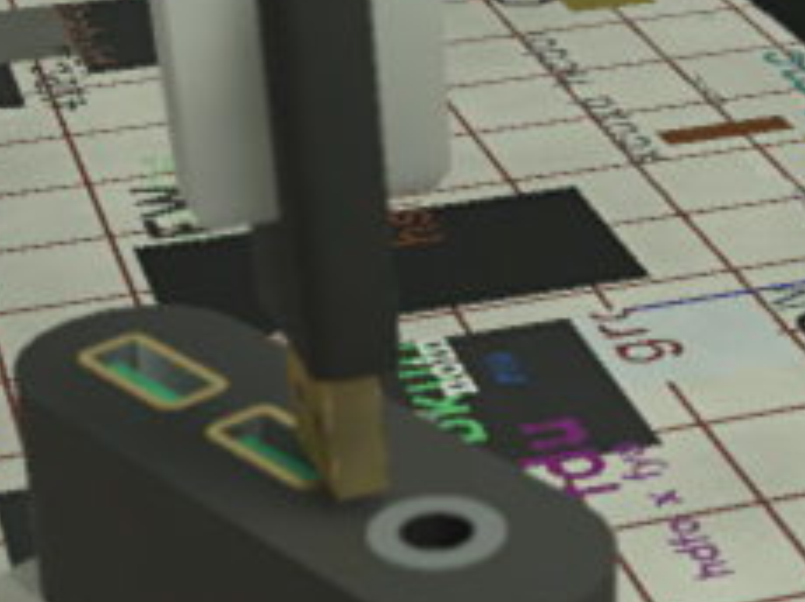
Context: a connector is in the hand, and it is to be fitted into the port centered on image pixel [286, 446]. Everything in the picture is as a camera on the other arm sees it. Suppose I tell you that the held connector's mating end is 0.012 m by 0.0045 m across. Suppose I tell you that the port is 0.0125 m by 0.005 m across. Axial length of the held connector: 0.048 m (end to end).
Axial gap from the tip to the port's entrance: 0.16 cm
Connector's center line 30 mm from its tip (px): [307, 120]
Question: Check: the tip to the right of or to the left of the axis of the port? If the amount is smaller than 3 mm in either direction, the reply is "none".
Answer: Right
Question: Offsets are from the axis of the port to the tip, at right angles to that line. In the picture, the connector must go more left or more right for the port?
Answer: More left
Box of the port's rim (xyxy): [216, 411, 357, 484]
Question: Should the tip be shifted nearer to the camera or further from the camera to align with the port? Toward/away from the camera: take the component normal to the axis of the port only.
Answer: Further
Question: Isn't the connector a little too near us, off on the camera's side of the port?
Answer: Yes
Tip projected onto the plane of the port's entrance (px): [342, 479]
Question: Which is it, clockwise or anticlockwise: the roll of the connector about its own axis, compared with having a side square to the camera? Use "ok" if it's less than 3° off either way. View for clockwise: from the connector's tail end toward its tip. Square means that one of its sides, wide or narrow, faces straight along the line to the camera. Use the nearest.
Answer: Anticlockwise
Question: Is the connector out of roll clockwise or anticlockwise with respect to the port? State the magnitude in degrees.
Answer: Clockwise, 22°
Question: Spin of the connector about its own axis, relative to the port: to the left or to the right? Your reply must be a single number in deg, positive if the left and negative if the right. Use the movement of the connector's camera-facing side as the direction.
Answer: +22
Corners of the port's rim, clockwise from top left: [216, 431], [264, 411], [357, 463], [309, 484]
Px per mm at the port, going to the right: 12.1
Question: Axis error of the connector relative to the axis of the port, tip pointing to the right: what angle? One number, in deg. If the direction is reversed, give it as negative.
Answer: +2
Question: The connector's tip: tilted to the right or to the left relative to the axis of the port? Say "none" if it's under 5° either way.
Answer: none
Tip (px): [341, 462]
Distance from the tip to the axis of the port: 0.75 cm
